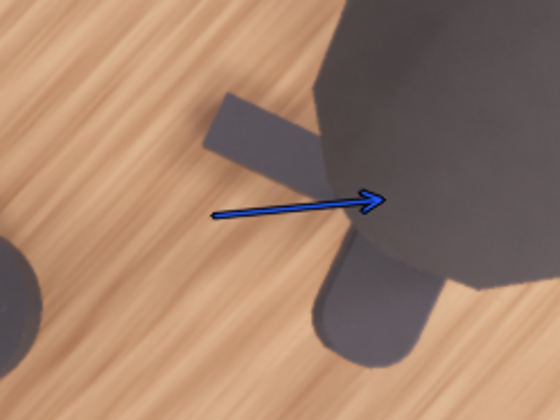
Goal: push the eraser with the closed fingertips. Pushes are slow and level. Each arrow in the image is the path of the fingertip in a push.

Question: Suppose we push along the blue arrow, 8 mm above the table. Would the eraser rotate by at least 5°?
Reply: Yes.
